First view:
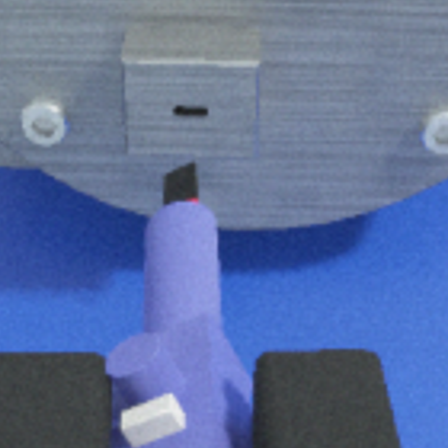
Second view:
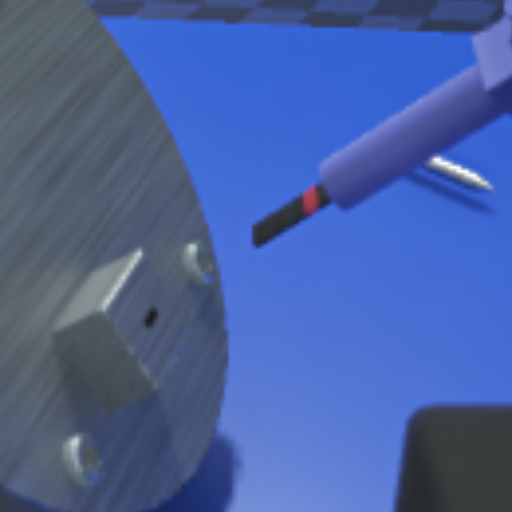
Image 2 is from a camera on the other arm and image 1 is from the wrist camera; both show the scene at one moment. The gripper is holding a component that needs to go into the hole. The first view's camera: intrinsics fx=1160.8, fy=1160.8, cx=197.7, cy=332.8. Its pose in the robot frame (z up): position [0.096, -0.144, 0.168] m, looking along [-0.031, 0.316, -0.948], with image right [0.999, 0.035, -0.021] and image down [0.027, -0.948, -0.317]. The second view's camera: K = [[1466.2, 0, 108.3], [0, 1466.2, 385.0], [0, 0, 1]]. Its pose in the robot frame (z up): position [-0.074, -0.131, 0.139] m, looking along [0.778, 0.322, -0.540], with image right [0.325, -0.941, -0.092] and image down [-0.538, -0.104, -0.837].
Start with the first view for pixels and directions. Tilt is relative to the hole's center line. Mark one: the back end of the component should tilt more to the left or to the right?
left
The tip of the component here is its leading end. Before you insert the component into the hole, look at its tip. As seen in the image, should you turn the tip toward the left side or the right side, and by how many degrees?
The right side, 2.8 degrees
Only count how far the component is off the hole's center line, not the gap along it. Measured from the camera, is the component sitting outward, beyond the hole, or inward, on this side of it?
Inward
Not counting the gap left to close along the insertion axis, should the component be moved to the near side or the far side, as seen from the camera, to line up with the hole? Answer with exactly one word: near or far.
far
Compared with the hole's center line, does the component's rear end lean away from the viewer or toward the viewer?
Toward
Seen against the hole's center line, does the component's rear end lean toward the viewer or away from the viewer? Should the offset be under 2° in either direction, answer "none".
Toward
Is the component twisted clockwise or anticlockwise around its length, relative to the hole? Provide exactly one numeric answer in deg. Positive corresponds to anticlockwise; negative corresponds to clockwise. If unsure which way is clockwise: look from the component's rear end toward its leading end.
26.2
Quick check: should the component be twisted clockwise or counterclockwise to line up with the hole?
clockwise
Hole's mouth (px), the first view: (190, 111)
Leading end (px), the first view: (180, 170)
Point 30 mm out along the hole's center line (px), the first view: (177, 254)
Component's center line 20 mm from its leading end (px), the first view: (181, 266)
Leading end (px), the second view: (254, 237)
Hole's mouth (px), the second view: (151, 318)
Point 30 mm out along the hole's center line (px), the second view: (336, 232)
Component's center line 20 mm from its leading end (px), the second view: (382, 157)
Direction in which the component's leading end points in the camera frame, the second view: [-0.73, 0.44, 0.53]
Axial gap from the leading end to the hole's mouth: 20 mm
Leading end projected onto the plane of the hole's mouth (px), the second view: (133, 294)
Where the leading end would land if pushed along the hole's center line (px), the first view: (188, 81)
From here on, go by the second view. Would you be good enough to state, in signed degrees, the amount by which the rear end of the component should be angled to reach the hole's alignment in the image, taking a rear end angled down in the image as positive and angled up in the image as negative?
+6.2°
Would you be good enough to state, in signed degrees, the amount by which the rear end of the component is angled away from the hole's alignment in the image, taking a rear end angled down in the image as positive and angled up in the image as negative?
-6.2°
